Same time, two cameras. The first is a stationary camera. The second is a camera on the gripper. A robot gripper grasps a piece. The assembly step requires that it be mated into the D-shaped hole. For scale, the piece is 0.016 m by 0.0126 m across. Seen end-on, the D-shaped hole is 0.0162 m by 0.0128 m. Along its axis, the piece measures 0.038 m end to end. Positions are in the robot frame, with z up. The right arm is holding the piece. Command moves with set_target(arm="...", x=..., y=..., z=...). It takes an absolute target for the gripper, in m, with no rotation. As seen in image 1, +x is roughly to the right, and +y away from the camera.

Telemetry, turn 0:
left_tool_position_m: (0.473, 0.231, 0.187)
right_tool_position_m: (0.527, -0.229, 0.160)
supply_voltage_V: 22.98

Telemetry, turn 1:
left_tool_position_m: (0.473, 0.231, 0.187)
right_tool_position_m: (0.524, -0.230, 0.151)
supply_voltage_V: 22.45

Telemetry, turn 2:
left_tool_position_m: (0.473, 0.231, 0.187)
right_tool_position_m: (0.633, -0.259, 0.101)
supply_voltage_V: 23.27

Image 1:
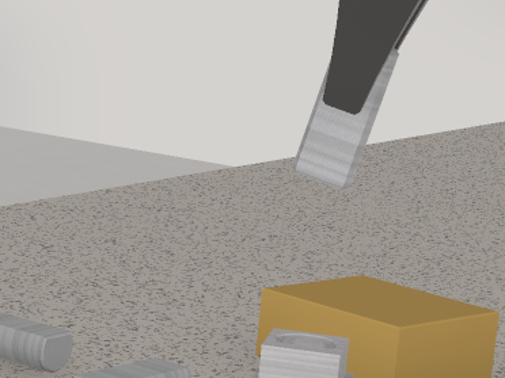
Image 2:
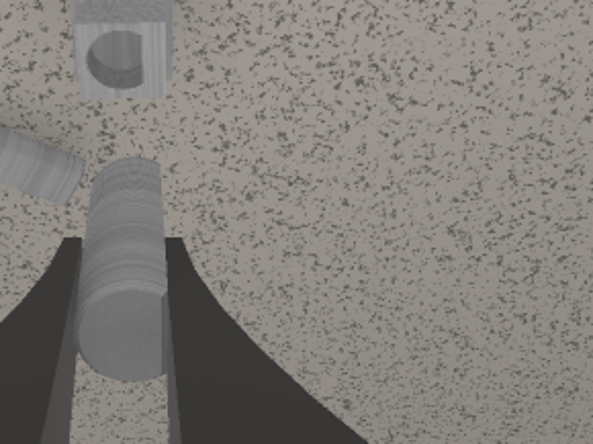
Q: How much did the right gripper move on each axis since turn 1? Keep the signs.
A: (0.109, -0.029, -0.050)
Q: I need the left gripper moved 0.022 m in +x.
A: set_target(arm="left", x=0.495, y=0.231, z=0.187)
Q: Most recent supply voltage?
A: 23.27 V
